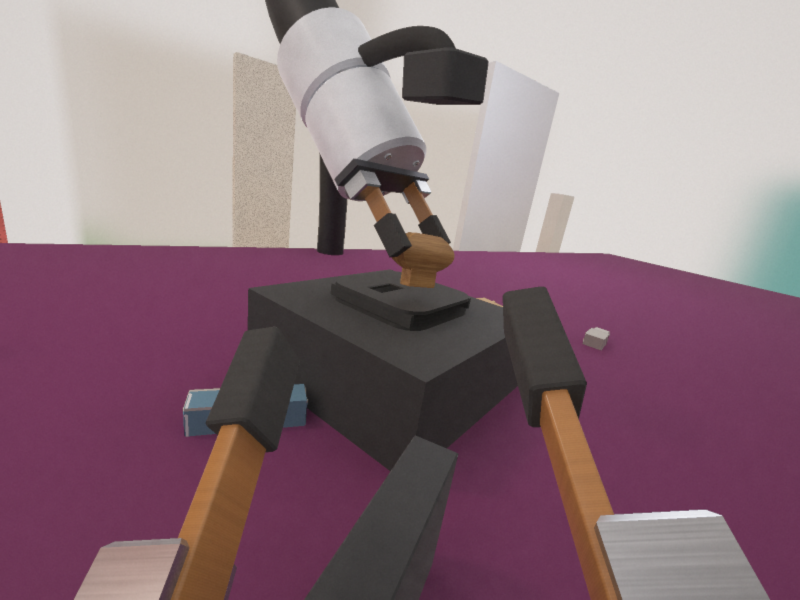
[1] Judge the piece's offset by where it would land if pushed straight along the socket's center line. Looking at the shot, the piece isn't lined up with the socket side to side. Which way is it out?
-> Right

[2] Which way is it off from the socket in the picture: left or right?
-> Right

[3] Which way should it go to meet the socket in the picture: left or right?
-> Left

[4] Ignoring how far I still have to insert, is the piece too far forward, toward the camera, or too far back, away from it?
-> It's too far forward.

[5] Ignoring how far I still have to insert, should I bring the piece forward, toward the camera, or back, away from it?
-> I should bring it back.

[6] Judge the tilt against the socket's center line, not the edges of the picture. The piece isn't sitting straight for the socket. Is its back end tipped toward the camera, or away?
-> Away

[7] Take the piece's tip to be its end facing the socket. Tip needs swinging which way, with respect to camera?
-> Away from the camera.
